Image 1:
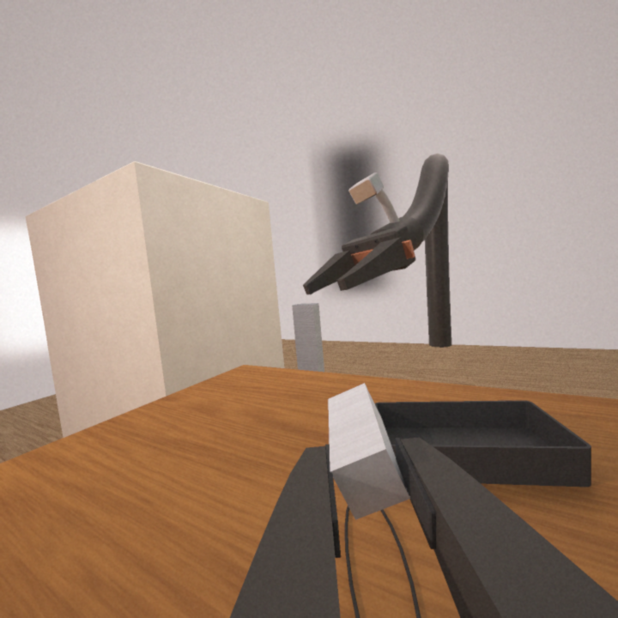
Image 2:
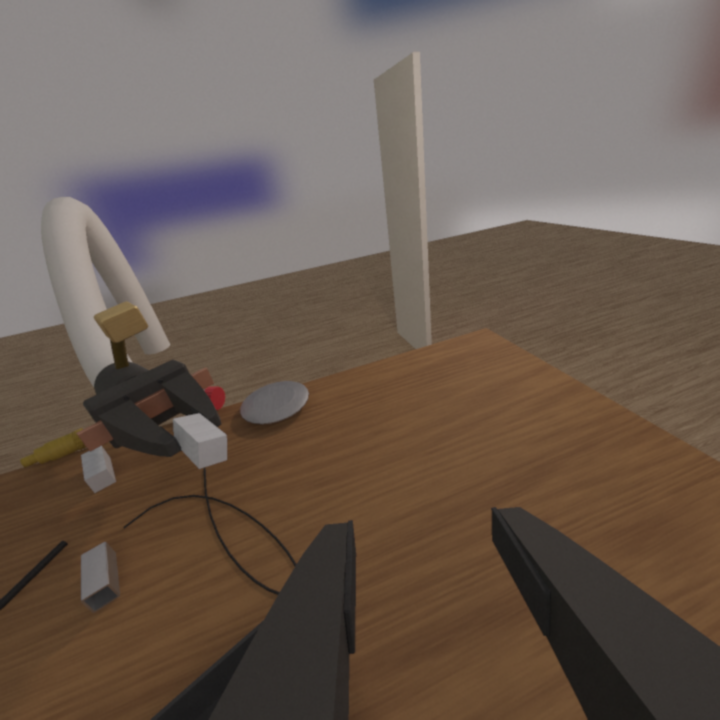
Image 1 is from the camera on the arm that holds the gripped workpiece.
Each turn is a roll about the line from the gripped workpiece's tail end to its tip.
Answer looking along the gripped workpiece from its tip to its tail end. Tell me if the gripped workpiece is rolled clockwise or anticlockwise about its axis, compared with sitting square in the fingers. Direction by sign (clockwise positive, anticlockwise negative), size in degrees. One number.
21
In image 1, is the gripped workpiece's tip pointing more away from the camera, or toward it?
Away
